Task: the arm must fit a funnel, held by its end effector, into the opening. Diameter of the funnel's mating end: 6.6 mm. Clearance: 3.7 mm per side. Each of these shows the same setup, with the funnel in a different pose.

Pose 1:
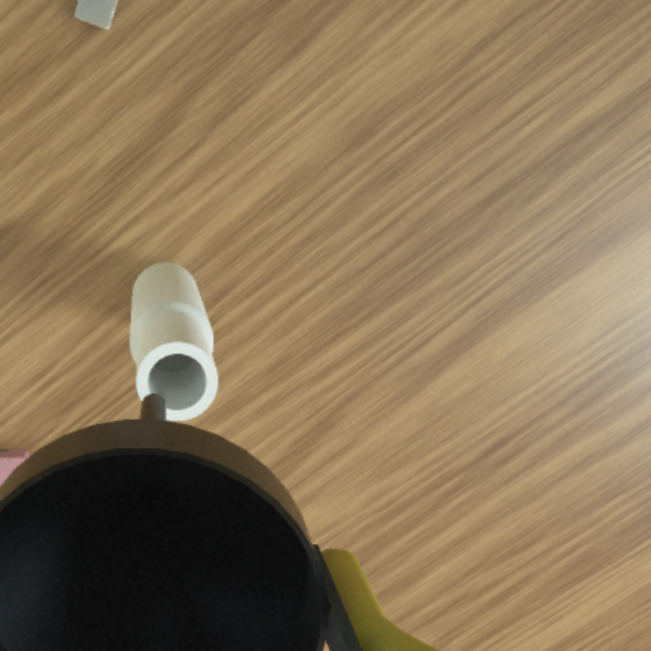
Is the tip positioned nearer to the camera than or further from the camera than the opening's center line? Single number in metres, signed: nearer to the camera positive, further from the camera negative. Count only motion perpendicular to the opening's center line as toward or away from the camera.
0.0015

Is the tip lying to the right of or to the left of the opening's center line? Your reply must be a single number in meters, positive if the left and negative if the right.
0.0058

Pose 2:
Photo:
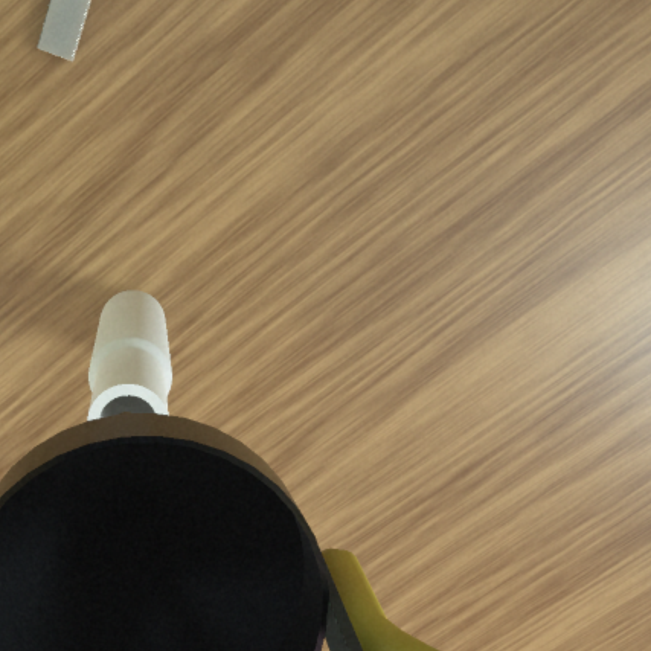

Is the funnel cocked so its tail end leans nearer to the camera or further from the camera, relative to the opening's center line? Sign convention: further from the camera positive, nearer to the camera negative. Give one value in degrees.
-3

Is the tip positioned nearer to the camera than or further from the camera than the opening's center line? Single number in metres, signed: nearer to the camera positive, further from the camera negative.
0.0063

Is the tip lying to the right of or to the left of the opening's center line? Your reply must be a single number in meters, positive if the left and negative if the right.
0.0005

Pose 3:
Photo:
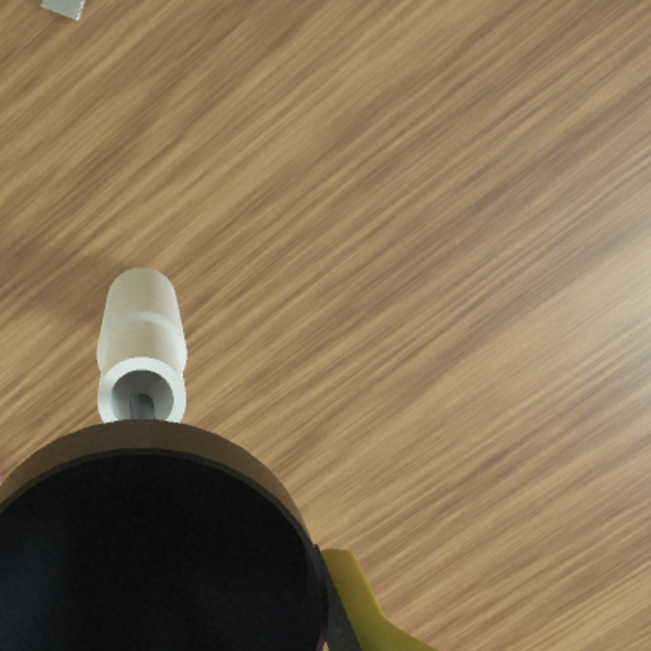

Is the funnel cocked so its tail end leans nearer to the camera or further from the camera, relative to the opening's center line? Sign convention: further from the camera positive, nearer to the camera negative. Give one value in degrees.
0

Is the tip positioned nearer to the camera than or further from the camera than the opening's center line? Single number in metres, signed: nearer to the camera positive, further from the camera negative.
0.0000

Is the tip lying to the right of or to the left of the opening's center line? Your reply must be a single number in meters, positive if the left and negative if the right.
0.0000

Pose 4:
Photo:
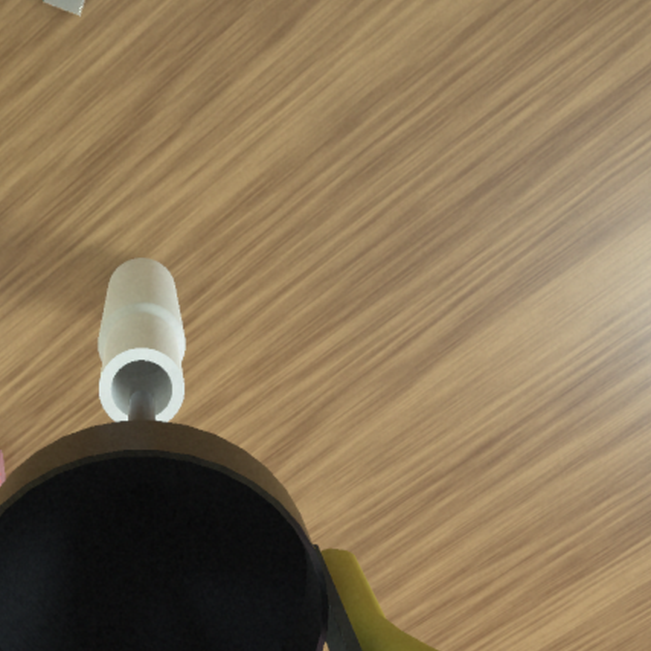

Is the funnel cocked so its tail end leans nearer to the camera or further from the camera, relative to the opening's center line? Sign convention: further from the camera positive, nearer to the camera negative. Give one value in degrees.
0

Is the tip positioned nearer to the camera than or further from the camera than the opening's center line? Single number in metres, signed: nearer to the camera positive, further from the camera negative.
0.0007

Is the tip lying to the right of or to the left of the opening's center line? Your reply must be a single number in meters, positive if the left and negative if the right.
0.0000
